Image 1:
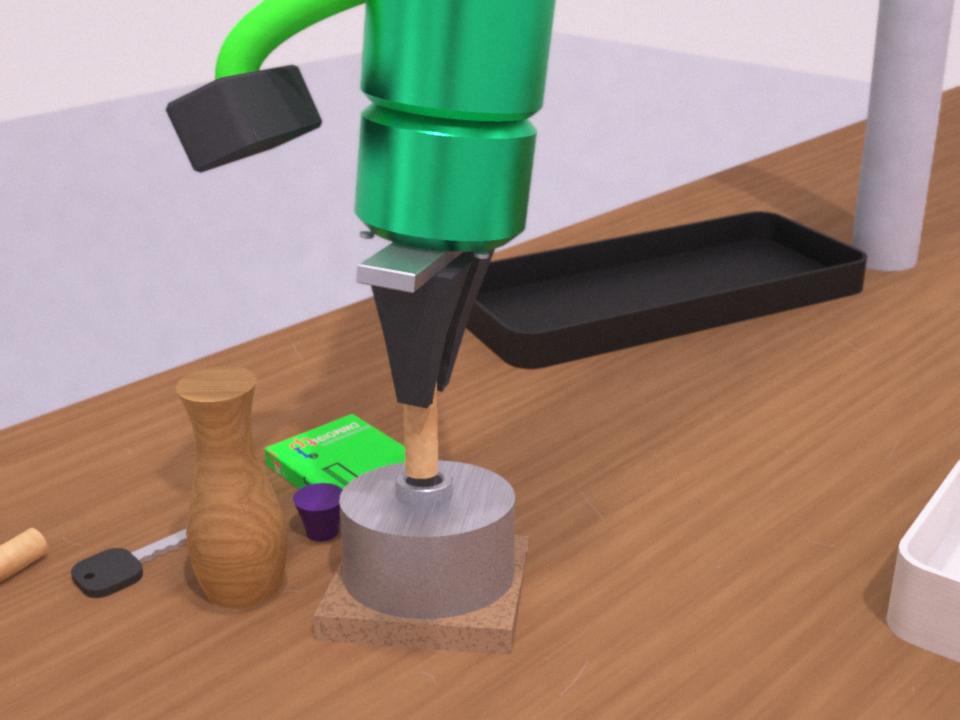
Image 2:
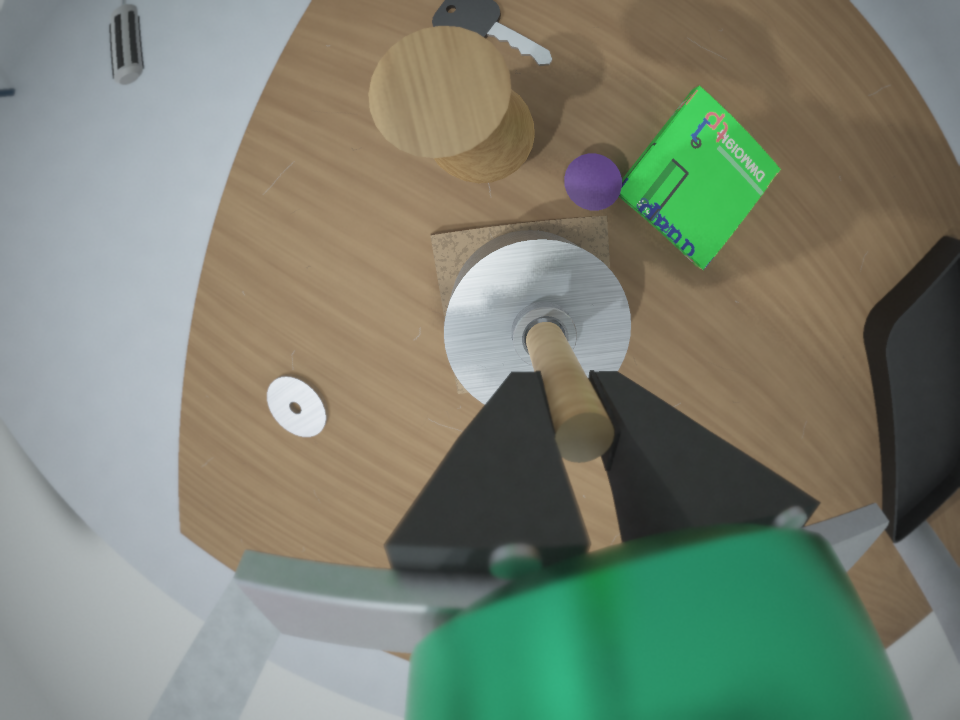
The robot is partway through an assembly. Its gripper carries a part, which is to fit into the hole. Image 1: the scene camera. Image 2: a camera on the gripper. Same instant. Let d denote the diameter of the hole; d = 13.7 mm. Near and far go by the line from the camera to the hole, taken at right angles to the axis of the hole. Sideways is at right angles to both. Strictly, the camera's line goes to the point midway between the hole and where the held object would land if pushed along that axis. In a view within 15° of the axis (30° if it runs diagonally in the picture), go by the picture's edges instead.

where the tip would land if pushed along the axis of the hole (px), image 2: (543, 336)
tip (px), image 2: (545, 340)
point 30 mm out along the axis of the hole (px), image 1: (422, 402)
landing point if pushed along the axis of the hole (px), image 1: (421, 478)
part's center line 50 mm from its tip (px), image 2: (580, 427)
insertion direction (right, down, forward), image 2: [0.00, -0.40, 0.92]
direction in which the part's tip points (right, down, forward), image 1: [0.00, 0.95, 0.32]
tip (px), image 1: (421, 471)
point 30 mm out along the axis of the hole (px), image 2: (562, 380)

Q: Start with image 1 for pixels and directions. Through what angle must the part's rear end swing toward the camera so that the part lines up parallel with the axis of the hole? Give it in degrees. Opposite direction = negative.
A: 0
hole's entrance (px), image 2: (545, 338)
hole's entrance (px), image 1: (424, 478)
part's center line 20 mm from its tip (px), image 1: (420, 421)
